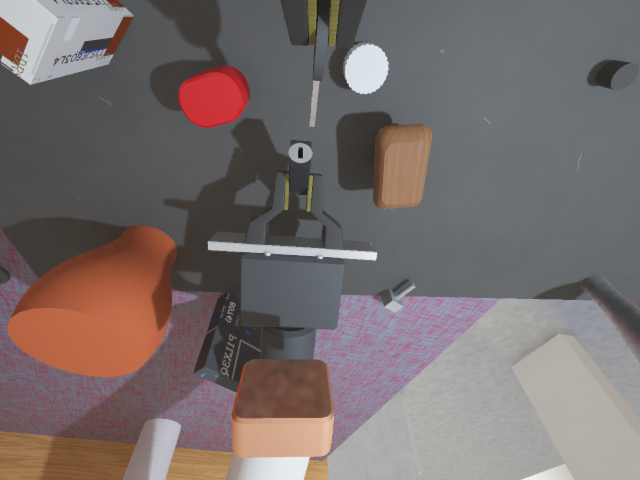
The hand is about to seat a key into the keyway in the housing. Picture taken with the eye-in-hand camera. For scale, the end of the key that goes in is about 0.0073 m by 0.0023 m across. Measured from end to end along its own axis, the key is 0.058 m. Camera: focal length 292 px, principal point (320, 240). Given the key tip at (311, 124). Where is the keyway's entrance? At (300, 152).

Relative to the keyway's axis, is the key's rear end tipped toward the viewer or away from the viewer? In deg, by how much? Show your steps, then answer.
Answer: If it were straight, the key would be seen about 42° from end-on
It's seen about 42° from end-on
Its rear end leans 42 - 42 = 0°
So: 0°
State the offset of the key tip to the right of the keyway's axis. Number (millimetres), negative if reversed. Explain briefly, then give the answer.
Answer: Tip at (311, 124), keyway at (300, 152)
Gap along the axis ≈ 24.1 mm
Pushed straight in, it lands at (308, 155)
Its miss has a component of 8.6 px to the right
Scale that way ≈ 1.79 px/mm
Offset = 8.6 / 1.79 = 4.8 mm
So: 4.8
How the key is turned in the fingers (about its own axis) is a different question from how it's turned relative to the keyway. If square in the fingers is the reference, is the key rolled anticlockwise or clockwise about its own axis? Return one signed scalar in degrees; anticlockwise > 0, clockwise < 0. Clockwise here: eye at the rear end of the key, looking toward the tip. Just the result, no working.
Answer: 0
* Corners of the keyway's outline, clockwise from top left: (298, 147), (303, 147), (302, 158), (297, 158)
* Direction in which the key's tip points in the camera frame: [-0.10, 0.34, 0.94]
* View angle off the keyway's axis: 37°
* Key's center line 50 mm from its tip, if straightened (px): (322, 14)
